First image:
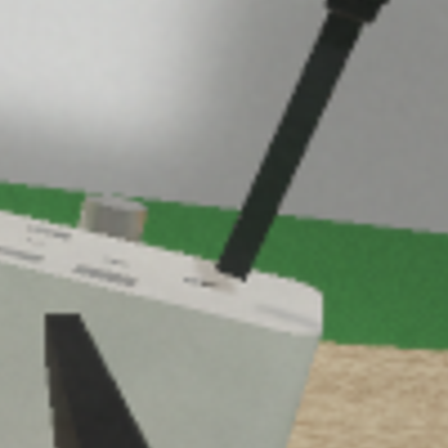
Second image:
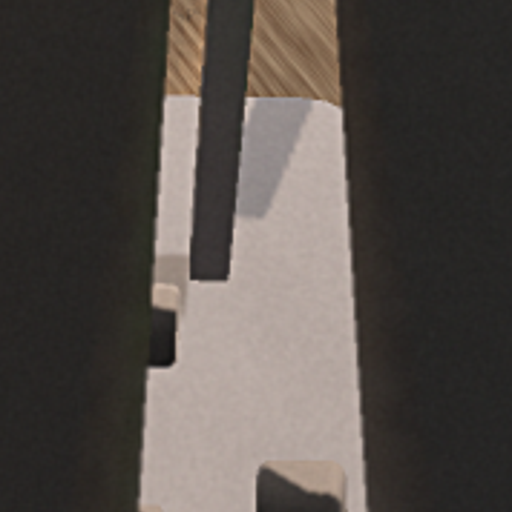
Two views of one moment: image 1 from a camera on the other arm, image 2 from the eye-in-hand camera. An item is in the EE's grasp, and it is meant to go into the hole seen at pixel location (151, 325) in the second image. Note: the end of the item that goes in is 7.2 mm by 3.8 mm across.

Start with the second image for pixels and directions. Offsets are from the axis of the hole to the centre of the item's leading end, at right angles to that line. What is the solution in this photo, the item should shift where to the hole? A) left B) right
A
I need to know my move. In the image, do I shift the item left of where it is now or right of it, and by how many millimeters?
Left of it, 5.9 mm
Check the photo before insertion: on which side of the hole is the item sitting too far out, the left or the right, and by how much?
The right, 5.9 mm
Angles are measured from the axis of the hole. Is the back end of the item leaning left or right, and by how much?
Right, 3°
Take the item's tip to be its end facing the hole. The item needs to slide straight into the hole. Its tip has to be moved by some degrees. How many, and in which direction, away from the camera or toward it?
9 degrees, away from the camera.
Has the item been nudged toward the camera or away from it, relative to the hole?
Away from it
